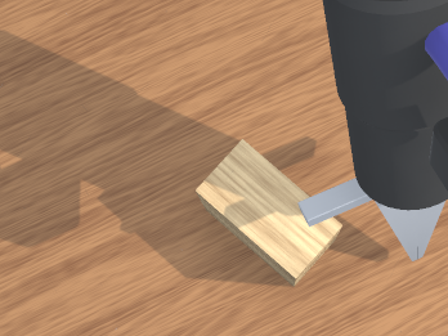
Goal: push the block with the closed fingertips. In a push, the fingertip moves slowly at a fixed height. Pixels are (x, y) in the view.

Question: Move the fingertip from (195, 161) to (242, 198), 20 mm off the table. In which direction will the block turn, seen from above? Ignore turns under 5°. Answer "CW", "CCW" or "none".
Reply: none

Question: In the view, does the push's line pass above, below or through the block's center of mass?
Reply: Through it

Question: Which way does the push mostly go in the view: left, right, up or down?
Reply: right
